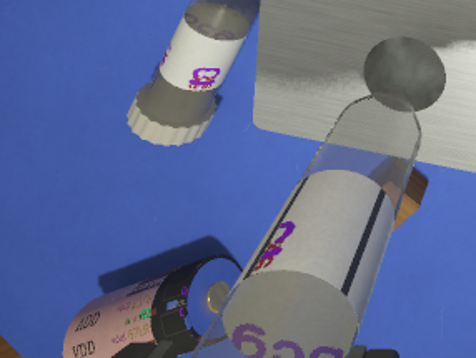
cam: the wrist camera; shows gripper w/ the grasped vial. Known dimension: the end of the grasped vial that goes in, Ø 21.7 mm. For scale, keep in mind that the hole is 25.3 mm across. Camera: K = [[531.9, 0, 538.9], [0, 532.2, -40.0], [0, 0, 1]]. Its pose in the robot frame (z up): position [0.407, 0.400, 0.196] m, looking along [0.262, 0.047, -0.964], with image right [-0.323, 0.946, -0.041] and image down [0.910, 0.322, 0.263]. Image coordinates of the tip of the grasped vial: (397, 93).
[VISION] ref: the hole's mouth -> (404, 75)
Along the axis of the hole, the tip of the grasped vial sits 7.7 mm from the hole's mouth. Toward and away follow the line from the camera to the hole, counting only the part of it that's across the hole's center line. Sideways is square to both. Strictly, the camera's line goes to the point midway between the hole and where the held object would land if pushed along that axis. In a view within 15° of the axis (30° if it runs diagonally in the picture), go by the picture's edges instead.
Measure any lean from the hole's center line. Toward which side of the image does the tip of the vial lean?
Left

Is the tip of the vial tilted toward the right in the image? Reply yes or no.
no

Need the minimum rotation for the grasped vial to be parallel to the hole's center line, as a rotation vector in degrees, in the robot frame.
[3, 0, 0]

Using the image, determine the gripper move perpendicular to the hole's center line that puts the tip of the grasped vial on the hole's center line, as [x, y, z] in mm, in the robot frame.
[-1.7, -0.6, 0.0]

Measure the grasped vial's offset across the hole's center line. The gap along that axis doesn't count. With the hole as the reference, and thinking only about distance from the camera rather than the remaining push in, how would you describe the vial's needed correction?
Closer to the camera

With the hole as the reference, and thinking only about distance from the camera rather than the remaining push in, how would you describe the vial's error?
Further from the camera than the target

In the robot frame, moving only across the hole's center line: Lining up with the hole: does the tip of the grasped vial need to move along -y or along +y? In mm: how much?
1 mm -y

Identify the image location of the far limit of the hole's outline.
(385, 106)

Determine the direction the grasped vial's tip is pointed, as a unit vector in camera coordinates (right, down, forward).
[-0.01, -0.29, 0.96]

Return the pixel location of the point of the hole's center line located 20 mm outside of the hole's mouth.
(383, 110)

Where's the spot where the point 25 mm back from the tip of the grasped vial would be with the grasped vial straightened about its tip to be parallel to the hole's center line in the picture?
(367, 144)

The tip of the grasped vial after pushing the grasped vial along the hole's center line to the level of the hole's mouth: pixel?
(405, 80)
